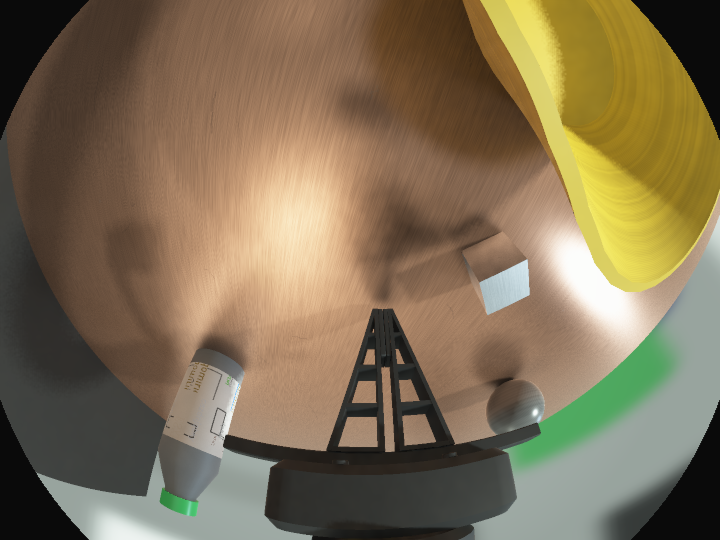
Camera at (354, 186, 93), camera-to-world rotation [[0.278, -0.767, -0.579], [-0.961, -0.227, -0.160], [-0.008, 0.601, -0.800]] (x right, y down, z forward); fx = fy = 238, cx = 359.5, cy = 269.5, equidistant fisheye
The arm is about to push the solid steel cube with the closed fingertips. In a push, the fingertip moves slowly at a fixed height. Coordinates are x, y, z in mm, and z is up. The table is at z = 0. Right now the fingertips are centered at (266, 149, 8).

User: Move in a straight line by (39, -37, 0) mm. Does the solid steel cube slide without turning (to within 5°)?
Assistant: Yes

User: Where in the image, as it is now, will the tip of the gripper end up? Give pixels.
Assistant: (477, 275)

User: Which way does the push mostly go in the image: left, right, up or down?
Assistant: right

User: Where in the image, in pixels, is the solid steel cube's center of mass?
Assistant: (496, 272)

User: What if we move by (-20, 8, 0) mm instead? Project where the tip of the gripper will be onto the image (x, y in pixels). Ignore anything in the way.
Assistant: (356, 334)

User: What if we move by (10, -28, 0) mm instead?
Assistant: (435, 312)
